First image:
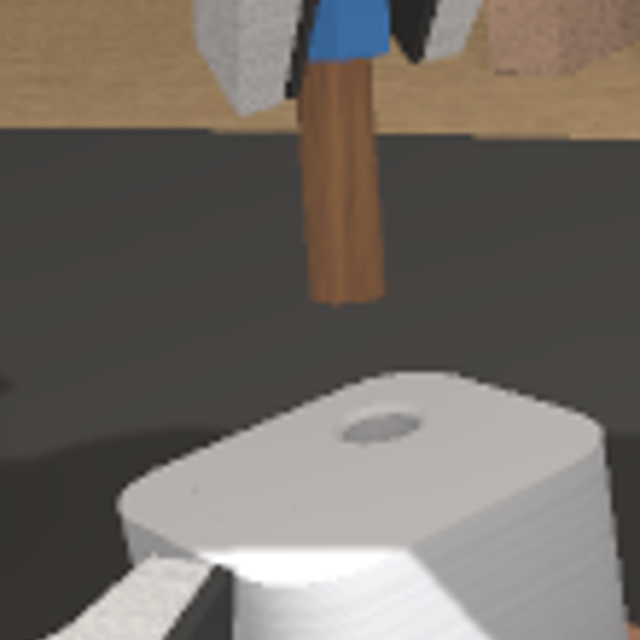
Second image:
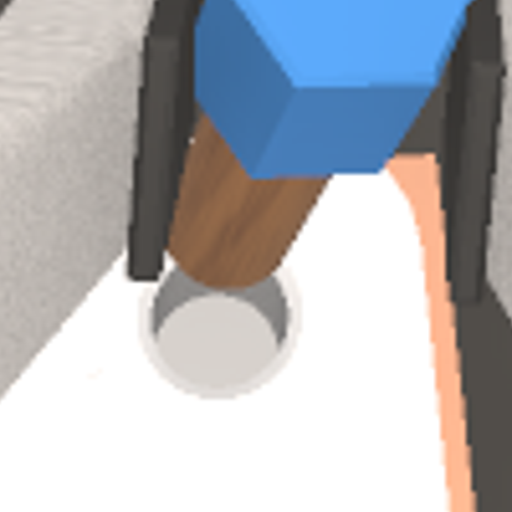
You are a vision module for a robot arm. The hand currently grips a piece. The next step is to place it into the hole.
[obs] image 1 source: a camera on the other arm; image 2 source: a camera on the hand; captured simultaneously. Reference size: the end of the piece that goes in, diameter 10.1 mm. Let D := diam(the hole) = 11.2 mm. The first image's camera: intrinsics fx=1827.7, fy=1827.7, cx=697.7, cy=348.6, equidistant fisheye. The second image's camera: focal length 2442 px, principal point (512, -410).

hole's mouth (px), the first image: (379, 423)
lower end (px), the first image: (348, 295)
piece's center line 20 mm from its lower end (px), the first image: (337, 146)
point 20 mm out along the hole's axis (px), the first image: (356, 284)
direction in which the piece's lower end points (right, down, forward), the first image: [0.03, 0.97, 0.24]
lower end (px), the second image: (227, 223)
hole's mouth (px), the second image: (220, 314)
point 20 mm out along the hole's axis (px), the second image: (227, 252)
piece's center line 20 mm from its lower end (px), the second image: (273, 132)
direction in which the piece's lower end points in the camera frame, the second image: [-0.25, 0.53, 0.81]
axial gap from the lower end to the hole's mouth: 17.8 mm
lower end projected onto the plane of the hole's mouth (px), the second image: (221, 281)
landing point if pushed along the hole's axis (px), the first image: (369, 418)
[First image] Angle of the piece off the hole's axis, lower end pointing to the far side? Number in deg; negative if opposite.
-6
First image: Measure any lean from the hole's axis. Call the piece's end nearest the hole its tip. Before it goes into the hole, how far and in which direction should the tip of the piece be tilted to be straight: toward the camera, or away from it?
6° away from the camera
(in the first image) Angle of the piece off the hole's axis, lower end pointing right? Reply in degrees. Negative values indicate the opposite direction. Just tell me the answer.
-5
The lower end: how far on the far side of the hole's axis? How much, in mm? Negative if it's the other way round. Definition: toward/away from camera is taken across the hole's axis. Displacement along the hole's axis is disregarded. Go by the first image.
+2.4
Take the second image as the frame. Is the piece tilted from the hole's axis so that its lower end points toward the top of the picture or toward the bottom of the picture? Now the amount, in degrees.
3 degrees down
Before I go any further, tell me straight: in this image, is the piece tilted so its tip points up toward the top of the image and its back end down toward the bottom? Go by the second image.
No
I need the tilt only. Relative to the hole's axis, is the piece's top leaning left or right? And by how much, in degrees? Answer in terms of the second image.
7 degrees right
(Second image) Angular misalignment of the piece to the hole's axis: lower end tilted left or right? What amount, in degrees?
7 degrees left
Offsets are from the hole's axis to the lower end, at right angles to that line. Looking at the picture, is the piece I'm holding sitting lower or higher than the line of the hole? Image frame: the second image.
higher
